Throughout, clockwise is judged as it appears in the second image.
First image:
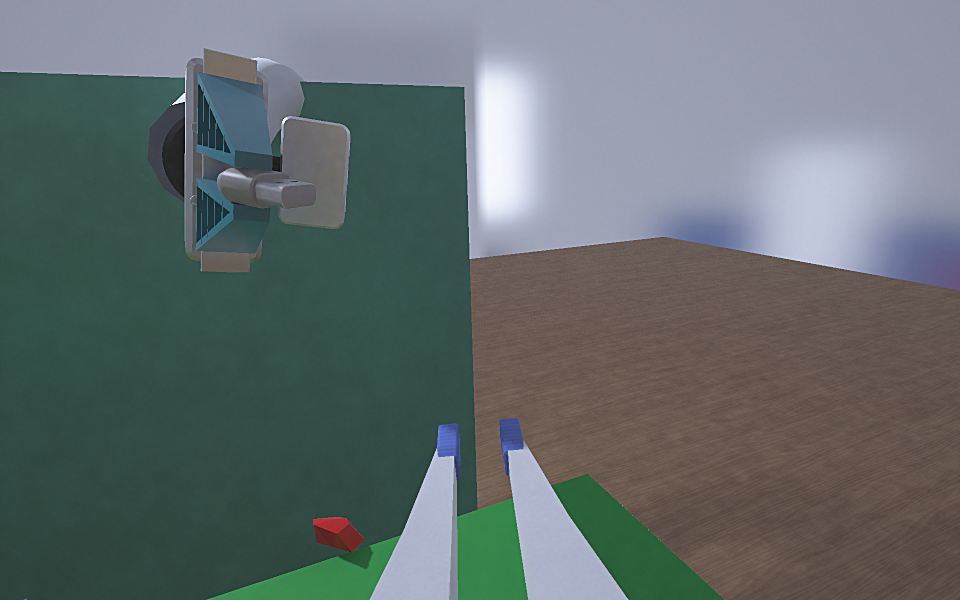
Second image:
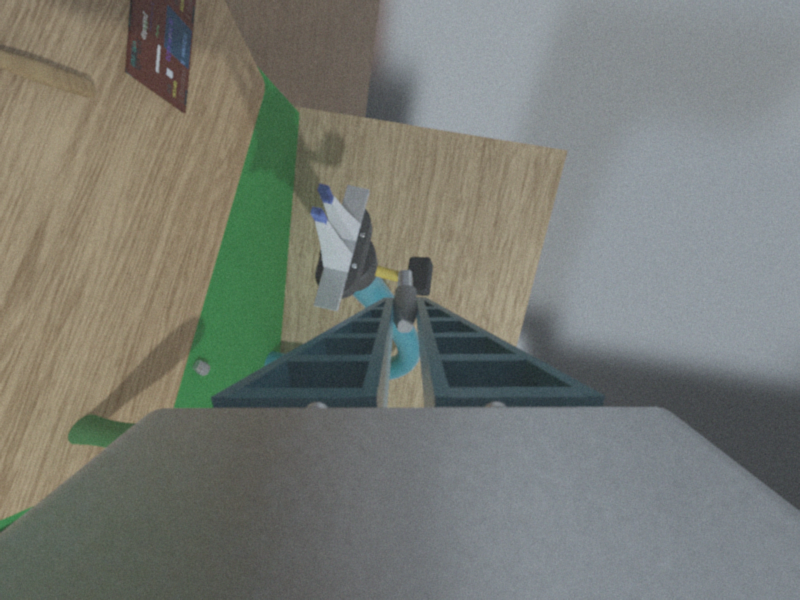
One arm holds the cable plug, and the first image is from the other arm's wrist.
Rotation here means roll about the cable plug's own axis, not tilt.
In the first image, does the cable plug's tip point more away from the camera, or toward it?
Toward
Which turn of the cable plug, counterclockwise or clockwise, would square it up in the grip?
Counterclockwise
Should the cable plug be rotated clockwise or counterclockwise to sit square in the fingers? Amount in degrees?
Counterclockwise, 6°
